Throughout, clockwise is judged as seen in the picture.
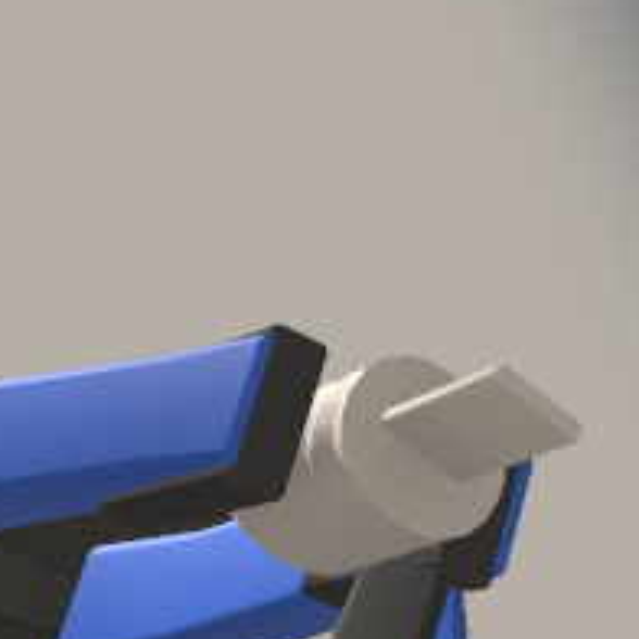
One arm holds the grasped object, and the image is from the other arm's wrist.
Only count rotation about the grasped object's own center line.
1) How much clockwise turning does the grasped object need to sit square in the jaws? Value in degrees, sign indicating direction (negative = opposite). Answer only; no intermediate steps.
-13
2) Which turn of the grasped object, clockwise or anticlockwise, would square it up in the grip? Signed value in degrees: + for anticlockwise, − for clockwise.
13
